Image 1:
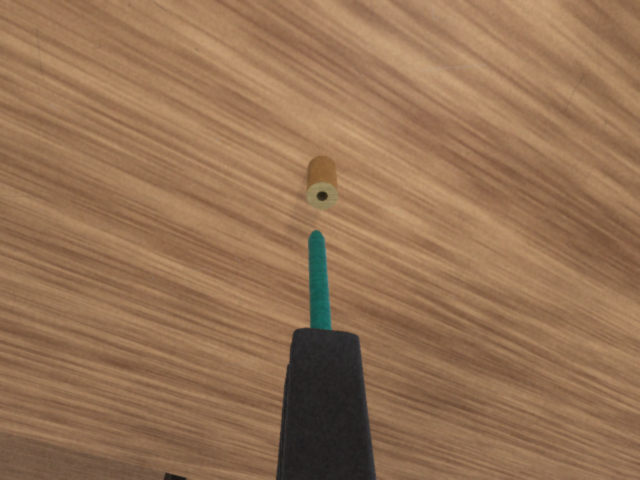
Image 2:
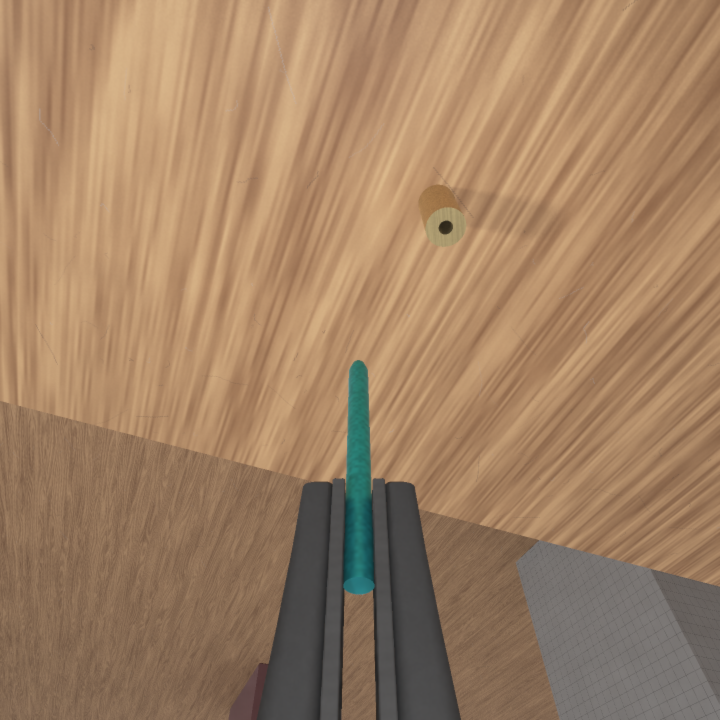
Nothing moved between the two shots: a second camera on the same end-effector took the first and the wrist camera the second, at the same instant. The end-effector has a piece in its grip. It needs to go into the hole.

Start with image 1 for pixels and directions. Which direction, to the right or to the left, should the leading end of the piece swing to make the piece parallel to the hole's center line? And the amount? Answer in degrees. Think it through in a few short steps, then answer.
Leading end at (316, 234)
30 mm back along its center line: (320, 317)
If it were straight, that would be at (315, 317)
The difference has a component of 5.1 px to the right
At about 4.68 px/mm, that's 5.1 / 4.68 = 1.1 mm
Its tail end leans asin(1.1 / 30) = 2° that way, so its leading end points to the left
=> right, 2 degrees
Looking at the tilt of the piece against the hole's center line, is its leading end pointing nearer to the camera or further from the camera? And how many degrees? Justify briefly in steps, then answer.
If it were straight, the piece would be seen about 36° from end-on
It's seen about 37° from end-on
Its tail end leans 37 - 36 = 1° further from the camera, so its leading end points nearer to the camera
=> nearer, 1 degree
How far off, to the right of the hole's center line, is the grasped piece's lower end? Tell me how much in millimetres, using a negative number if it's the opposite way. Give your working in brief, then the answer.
Leading end at (316, 234), hole at (322, 196)
Gap along the axis ≈ 71.7 mm
Pushed straight in, it lands at (317, 129)
Its miss has a component of 4.7 px to the left
Scale that way ≈ 2.35 px/mm
Offset = 4.7 / 2.35 = 2.0 mm
=> -2.0
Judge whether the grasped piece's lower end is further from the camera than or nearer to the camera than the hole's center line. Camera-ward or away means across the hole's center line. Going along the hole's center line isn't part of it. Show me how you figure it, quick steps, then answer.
Image 1: leading end at (316, 234), hole at (322, 196)
Image 2: leading end at (358, 365), hole at (445, 227)
Let g be the gap along the axis, d the offset away from image 1's camera, and s the offset to the right in image 1
s ≈ -2.0 mm
In image 1 it looks 10.2 mm out along the axis: 0.52 g + 0.86 d + 0.01 s = 10.2
In image 2 it looks -30.4 mm across the axis (right is positive): 0.96 d + 0.3 s = -30.4
Solving: g = 71.0 mm, d = -31.0 mm
=> nearer
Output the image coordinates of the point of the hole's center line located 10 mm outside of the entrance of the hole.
(322, 208)
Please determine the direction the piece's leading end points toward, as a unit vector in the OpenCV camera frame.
[-0.04, -0.61, 0.80]
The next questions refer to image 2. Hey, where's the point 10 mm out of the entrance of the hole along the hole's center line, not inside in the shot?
(450, 238)
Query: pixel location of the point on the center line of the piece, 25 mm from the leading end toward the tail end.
(358, 436)
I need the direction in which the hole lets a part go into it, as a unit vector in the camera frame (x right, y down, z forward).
[0.00, -0.60, 0.80]
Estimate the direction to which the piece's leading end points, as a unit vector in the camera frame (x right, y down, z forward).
[0.00, -0.57, 0.82]
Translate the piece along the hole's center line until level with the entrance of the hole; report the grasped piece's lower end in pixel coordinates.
(358, 245)
